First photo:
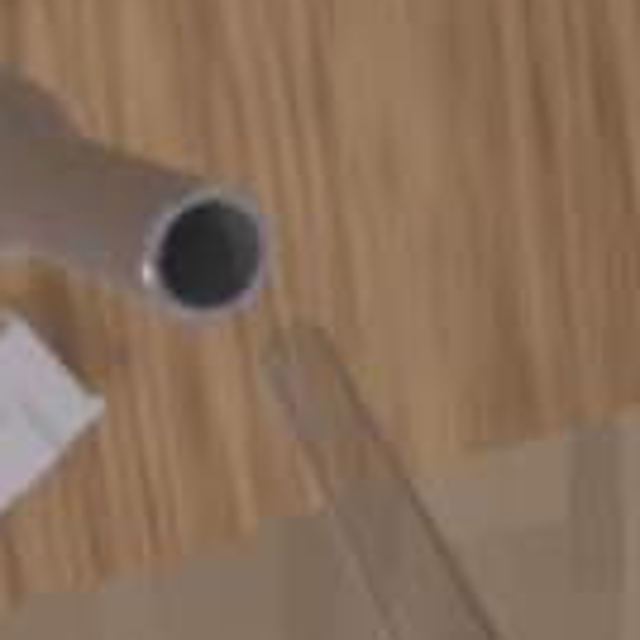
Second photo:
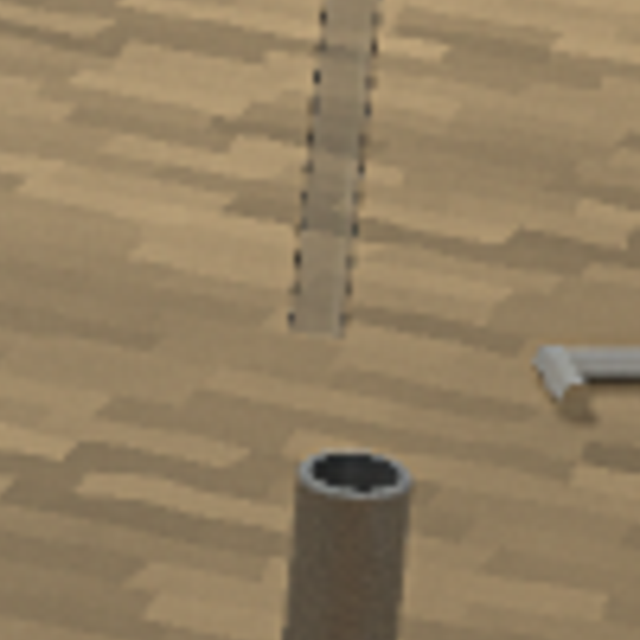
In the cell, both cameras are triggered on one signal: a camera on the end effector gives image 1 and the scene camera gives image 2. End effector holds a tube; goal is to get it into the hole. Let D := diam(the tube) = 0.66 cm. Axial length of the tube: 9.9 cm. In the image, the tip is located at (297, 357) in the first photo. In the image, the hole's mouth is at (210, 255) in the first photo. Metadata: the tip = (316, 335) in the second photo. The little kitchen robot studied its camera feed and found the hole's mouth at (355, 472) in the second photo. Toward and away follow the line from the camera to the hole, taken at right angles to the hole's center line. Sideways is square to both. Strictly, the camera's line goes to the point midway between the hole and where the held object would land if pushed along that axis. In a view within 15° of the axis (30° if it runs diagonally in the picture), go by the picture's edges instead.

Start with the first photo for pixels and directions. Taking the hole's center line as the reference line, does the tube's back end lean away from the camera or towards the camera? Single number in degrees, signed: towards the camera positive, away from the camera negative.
16
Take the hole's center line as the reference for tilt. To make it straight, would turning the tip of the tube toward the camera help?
Yes
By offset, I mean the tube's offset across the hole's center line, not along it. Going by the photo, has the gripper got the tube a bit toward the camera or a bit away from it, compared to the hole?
A bit away from the camera, 3 mm.
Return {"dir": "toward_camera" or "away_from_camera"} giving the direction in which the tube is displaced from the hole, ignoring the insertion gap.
{"dir": "away_from_camera"}
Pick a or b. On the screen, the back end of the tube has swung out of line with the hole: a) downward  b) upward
a
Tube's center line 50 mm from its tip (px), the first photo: (430, 614)
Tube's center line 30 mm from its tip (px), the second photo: (345, 66)
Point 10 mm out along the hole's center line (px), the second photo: (362, 390)
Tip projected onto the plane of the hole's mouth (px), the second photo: (305, 461)
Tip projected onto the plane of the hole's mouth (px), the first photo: (208, 317)
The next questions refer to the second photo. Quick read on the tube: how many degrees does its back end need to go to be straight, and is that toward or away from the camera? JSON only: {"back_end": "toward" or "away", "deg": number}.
{"back_end": "toward", "deg": 21}
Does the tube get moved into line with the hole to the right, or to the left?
right
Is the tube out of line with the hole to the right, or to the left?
left
